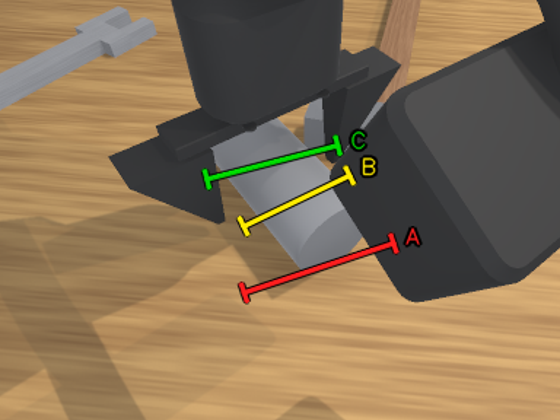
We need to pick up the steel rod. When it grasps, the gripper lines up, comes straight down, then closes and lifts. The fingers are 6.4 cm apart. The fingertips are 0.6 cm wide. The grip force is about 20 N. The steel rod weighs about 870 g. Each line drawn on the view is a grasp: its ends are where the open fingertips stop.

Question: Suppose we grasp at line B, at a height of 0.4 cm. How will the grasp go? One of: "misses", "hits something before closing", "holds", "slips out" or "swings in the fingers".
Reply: holds
